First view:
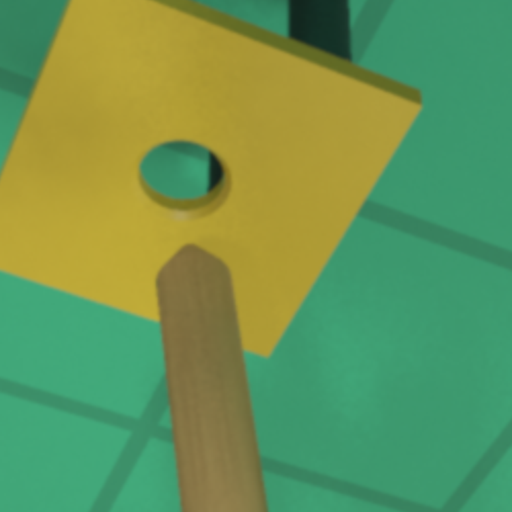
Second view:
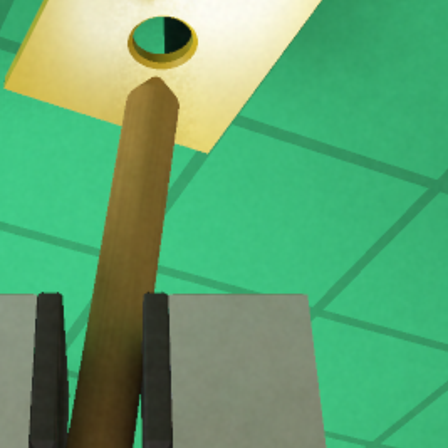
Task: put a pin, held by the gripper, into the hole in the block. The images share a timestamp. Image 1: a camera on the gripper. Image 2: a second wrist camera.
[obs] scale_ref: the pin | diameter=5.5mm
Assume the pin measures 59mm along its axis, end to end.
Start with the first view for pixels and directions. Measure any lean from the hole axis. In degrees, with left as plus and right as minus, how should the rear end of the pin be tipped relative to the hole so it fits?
+7°

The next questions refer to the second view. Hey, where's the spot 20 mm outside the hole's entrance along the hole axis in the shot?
x=166, y=180

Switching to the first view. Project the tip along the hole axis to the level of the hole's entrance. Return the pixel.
x=192, y=190

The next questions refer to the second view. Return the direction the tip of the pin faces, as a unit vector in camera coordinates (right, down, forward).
[0.12, -0.80, 0.59]

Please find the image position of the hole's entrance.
x=162, y=43

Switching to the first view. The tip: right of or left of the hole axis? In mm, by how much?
0.9 mm right

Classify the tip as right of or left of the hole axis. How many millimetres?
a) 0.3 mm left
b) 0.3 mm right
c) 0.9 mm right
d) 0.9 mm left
c

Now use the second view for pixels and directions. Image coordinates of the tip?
x=156, y=81

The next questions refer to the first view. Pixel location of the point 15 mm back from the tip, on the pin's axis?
x=209, y=395

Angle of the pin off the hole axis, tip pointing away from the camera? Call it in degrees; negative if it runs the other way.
1

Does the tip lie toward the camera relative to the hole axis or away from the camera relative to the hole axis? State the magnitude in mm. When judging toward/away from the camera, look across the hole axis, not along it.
0.9 mm away

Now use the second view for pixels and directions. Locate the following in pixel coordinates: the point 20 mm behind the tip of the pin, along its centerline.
x=133, y=228

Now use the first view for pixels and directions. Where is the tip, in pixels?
x=189, y=251

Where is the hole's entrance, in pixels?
x=181, y=180

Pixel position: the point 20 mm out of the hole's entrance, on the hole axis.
x=169, y=365

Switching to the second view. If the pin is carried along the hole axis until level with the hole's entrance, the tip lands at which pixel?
x=155, y=36
